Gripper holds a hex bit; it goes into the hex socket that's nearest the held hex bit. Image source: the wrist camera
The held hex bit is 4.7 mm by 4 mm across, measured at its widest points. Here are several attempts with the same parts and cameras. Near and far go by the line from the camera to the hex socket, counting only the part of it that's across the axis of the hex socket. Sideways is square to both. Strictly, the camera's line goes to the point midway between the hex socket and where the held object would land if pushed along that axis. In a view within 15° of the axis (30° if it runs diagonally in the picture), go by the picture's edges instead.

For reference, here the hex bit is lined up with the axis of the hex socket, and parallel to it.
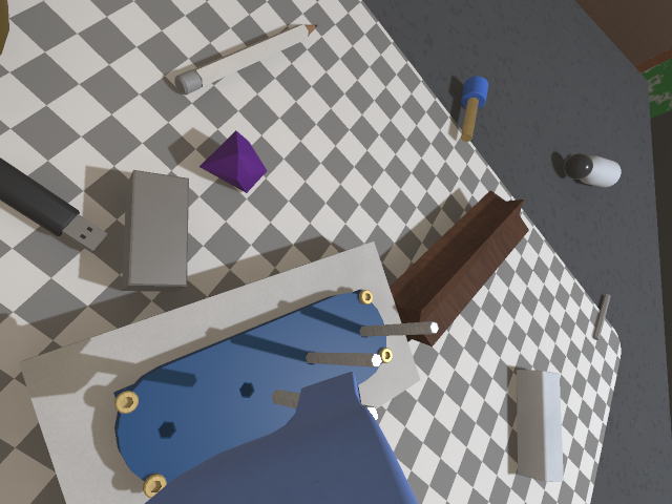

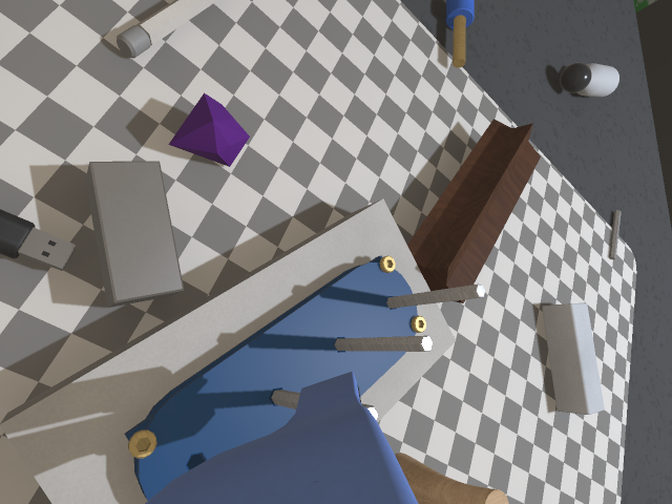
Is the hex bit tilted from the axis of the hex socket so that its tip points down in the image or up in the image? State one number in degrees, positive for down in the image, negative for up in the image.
0
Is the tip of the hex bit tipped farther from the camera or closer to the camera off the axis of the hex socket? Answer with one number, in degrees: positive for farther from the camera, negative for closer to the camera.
0
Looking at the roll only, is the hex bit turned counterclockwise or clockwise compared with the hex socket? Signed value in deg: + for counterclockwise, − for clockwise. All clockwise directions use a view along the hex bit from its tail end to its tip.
0
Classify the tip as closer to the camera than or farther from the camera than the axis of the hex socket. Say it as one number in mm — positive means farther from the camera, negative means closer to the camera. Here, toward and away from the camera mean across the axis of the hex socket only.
0.0
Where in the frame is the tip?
[277, 396]
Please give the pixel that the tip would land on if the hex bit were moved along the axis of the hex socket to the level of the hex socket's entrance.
[277, 396]
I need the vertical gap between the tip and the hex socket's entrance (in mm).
0.2 mm

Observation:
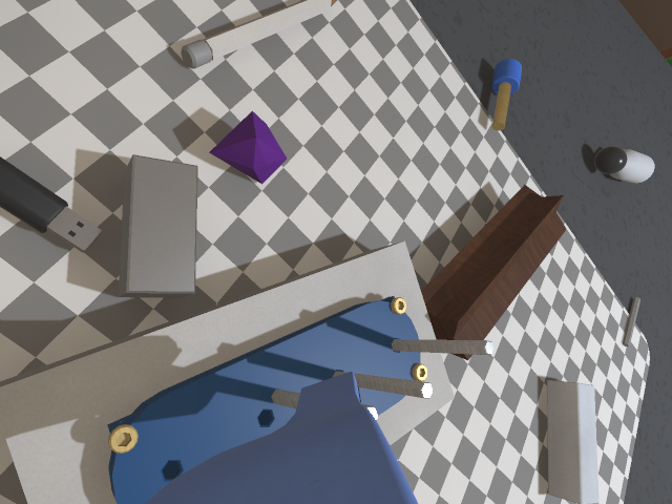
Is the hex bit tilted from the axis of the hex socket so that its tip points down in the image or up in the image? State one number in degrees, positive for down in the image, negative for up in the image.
1
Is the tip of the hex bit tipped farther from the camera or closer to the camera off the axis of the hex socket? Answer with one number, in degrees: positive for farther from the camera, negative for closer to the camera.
1
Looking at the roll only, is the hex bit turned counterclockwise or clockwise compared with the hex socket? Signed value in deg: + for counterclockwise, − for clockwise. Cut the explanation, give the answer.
3
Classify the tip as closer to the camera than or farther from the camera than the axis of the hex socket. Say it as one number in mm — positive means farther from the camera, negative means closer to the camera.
1.4
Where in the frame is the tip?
[277, 396]
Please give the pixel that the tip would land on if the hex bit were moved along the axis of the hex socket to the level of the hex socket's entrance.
[277, 396]
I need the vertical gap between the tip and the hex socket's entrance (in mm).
0.2 mm

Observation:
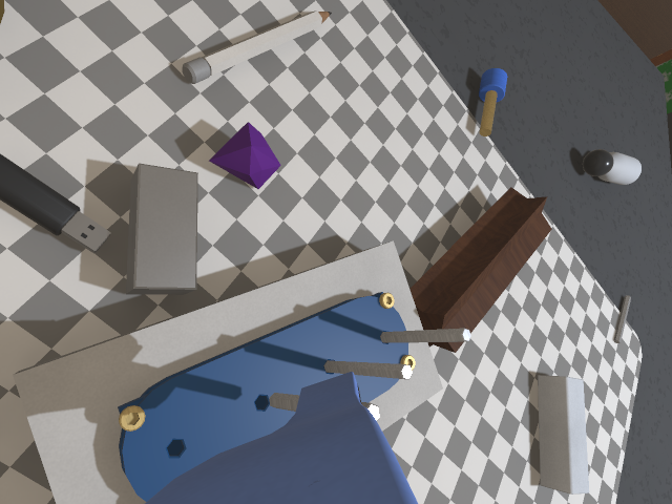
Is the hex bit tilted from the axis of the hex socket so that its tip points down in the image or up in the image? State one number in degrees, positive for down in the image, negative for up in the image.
2
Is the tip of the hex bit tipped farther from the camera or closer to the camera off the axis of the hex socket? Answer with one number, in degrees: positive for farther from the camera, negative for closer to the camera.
-1
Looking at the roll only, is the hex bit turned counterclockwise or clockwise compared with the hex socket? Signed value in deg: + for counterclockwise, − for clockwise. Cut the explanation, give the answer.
-13
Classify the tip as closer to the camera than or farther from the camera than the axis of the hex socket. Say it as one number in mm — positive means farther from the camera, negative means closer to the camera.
-1.1
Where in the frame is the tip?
[275, 400]
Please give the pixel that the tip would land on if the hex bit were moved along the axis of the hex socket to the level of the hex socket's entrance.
[260, 396]
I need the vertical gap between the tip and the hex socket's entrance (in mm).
11.0 mm

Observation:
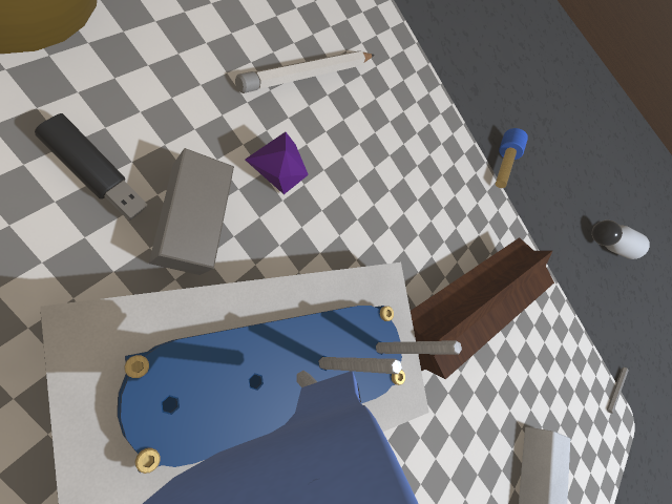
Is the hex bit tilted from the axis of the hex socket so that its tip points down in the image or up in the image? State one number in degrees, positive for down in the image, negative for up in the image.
-12
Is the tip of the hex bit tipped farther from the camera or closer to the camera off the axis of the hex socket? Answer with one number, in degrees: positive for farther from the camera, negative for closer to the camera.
15
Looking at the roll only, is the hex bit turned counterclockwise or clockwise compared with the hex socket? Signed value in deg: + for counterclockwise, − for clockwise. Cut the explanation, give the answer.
-11
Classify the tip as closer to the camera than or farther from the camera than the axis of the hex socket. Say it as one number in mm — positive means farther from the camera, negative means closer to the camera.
7.2
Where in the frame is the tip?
[302, 377]
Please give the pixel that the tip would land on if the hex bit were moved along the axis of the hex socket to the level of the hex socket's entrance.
[276, 374]
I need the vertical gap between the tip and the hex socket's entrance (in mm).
18.8 mm

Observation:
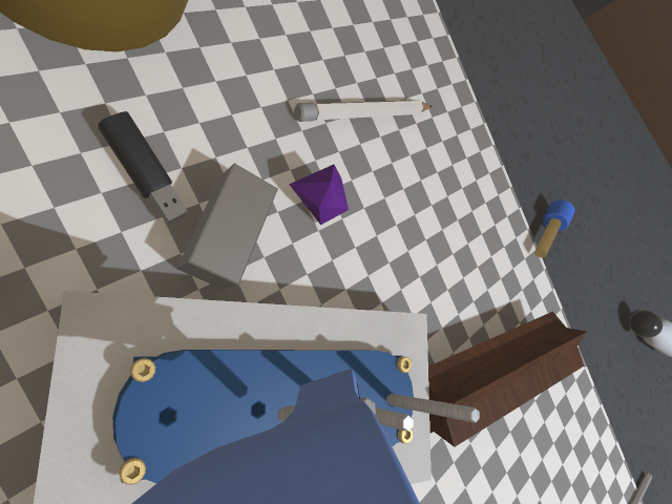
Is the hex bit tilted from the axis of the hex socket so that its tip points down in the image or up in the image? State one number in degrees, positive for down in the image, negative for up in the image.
8
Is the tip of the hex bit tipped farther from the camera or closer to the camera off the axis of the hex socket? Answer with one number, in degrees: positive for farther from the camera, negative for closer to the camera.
6
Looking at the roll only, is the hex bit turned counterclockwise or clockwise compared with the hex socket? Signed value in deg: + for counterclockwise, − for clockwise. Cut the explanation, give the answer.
-1
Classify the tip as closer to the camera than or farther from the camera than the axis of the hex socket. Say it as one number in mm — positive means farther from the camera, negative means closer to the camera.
2.4
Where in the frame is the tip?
[283, 414]
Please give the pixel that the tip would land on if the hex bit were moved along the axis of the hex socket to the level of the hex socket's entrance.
[265, 408]
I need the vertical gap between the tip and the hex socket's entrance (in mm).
13.1 mm
